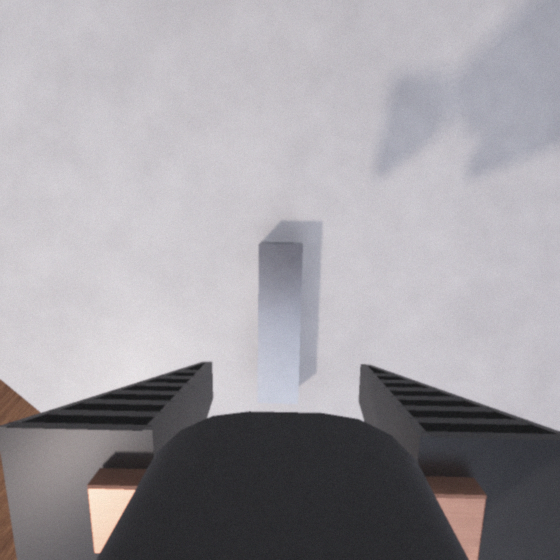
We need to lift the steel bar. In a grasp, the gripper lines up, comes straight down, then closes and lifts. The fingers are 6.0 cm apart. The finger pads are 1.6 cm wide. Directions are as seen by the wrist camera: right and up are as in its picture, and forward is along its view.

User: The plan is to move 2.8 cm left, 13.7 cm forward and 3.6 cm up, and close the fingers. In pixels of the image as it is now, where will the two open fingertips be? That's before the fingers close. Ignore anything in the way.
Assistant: (211, 285) and (285, 286)

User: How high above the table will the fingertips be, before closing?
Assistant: 1.5 cm

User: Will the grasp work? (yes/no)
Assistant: no

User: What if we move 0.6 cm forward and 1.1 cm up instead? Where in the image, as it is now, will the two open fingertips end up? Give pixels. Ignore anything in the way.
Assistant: (215, 350) and (355, 352)

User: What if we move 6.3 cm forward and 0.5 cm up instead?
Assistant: (233, 340) and (334, 342)

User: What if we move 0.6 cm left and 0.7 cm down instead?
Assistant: (198, 397) and (344, 400)

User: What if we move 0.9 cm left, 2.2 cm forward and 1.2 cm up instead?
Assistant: (204, 341) and (330, 343)
